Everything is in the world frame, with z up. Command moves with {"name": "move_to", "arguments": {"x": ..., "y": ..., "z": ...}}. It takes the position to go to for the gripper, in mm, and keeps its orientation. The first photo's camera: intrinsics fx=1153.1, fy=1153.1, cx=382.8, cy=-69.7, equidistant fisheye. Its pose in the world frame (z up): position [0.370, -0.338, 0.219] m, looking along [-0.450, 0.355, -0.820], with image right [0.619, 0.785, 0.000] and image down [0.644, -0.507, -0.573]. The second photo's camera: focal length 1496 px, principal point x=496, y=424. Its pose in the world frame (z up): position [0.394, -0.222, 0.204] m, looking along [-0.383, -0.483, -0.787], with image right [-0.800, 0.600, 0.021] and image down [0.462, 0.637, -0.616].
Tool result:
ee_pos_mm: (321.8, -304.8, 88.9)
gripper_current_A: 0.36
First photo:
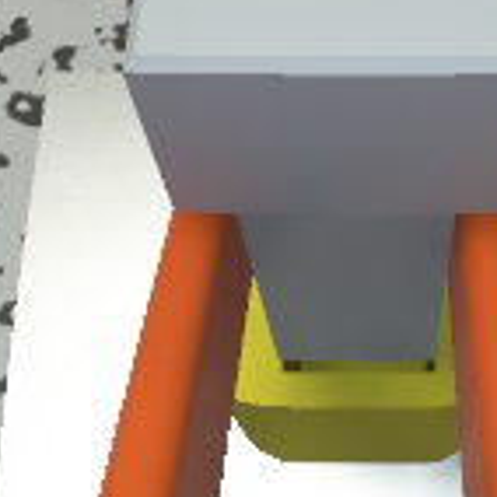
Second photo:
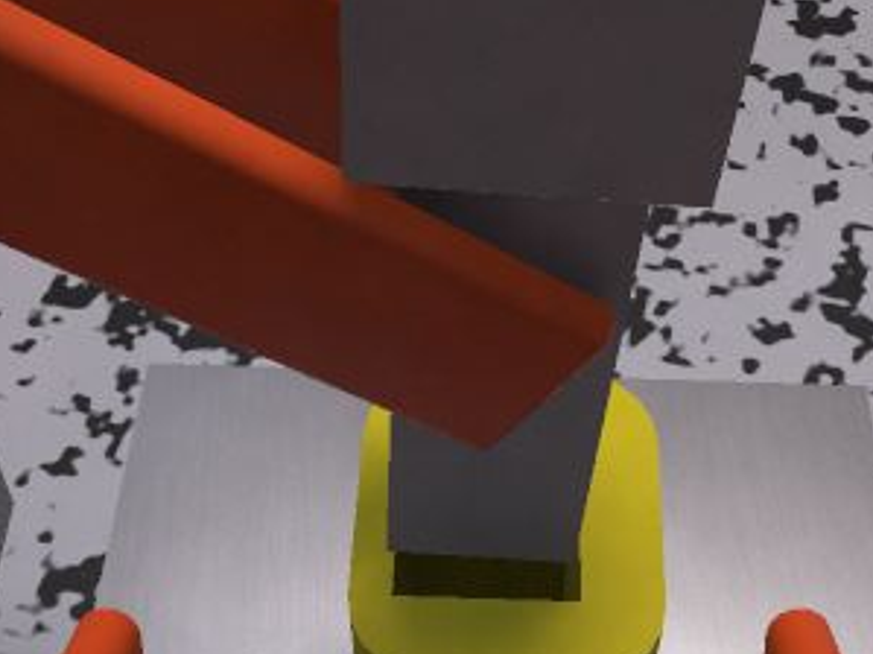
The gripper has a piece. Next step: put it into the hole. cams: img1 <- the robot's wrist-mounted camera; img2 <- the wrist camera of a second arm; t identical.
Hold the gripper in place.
{"name": "move_to", "arguments": {"x": 321.8, "y": -304.8, "z": 88.9}}

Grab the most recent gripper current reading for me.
0.36 A

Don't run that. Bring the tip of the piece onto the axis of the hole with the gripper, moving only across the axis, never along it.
{"name": "move_to", "arguments": {"x": 321.1, "y": -304.2, "z": 88.9}}
